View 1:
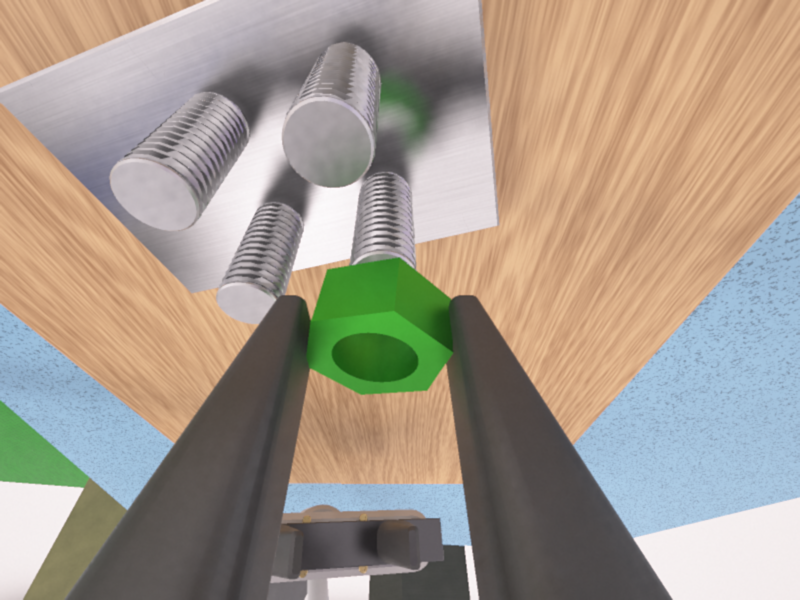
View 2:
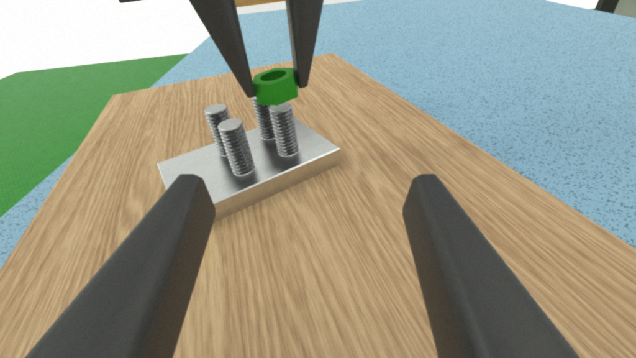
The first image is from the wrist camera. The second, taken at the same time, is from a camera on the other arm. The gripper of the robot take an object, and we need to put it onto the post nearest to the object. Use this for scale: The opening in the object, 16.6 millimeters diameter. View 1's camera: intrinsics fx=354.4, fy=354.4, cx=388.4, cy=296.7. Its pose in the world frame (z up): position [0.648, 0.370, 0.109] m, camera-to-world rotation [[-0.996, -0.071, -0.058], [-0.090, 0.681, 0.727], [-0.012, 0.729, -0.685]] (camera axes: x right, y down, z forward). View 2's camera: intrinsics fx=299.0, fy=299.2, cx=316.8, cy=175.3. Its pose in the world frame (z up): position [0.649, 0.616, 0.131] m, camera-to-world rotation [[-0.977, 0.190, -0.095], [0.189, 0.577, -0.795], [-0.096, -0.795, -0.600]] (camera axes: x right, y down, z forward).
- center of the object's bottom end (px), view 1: [382, 306]
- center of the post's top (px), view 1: [382, 278]
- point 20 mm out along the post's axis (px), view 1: [380, 351]
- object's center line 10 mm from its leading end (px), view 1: [377, 344]
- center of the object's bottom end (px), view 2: [278, 96]
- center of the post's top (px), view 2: [280, 106]
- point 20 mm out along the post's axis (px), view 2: [274, 76]
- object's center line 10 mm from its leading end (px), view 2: [274, 81]
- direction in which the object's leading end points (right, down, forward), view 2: [0.17, 0.77, 0.61]
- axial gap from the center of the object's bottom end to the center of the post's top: 7.7 mm
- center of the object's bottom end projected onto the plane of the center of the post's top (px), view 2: [280, 107]
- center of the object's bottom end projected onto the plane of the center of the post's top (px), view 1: [383, 281]
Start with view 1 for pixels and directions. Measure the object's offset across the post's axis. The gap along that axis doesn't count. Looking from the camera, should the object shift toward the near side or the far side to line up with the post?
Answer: Near side
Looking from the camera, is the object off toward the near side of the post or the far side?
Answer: Far side
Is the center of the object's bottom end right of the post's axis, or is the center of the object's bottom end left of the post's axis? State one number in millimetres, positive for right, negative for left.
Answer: +0.1
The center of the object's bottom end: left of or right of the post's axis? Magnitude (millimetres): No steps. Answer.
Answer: right, 0.1 mm
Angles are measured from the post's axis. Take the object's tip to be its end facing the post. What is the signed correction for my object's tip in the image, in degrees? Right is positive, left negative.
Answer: -4°
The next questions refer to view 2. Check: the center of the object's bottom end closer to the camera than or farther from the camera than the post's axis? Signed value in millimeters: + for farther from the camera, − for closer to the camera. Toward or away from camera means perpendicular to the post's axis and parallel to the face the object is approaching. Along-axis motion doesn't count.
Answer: -1.0
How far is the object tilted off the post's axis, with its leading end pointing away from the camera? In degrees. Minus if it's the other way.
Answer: 0
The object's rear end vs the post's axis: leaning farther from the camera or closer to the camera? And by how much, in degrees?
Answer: 0°
